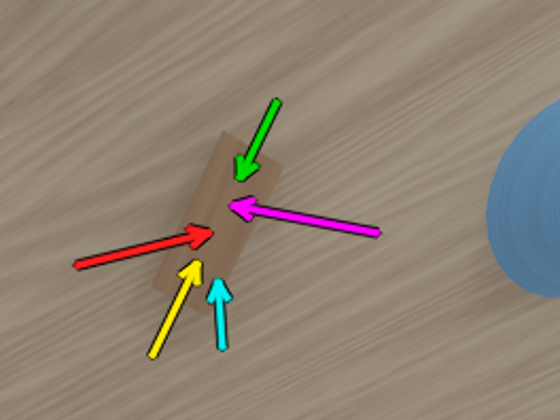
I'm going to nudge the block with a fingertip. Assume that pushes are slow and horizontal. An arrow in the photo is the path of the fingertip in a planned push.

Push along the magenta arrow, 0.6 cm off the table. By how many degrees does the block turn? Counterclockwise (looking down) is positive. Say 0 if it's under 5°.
31
